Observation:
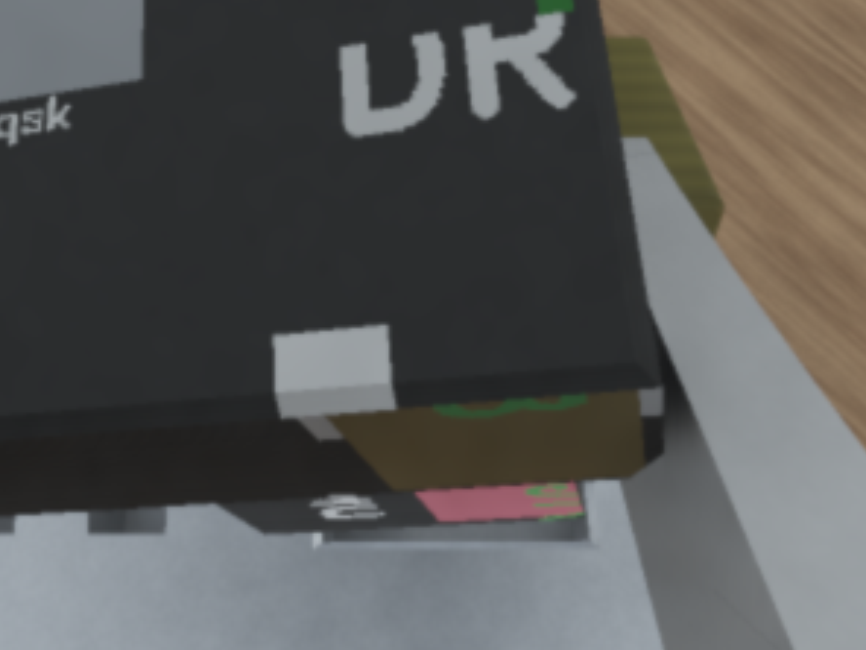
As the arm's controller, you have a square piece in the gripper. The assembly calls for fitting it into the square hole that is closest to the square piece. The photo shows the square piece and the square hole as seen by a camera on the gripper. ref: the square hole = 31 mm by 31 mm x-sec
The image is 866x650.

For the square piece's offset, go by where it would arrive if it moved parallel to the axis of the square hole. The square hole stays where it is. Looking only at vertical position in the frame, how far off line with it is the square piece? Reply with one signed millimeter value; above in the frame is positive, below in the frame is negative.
-2.4 mm
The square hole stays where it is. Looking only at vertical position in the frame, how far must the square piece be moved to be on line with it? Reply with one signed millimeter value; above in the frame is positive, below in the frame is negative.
+2.4 mm
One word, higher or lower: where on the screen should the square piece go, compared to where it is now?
higher
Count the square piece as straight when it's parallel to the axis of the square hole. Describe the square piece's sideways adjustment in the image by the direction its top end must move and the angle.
Right, 8°
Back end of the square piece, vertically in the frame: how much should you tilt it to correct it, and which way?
2°, down
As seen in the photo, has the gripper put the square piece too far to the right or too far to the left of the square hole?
It has put it too far to the left.
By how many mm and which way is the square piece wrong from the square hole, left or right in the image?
3.5 mm left
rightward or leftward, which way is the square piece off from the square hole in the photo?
leftward
